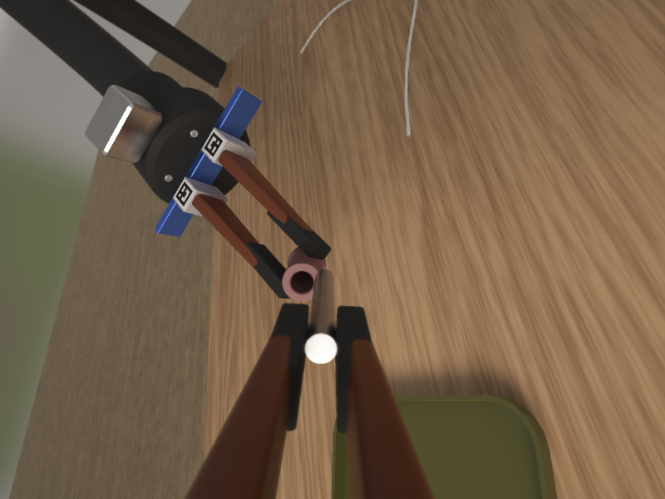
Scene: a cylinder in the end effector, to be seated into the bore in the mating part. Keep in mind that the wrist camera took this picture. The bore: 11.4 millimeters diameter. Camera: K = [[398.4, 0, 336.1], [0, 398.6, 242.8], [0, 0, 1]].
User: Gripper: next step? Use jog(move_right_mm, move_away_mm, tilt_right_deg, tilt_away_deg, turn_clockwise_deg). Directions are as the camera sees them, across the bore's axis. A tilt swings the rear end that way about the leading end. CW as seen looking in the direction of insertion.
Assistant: jog(-10.2, 7.0, 0, 0, 0)
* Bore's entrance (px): [302, 282]
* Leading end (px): [324, 278]
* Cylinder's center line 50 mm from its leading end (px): [322, 317]
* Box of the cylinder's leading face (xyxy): [315, 269, 334, 287]
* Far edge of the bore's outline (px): [300, 293]
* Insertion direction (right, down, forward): [-0.02, -0.18, 0.98]
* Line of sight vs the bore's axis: 16°
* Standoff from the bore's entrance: 11.1 mm
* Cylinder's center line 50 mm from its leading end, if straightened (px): [322, 317]
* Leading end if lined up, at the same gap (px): [300, 289]
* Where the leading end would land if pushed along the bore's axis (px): [325, 272]
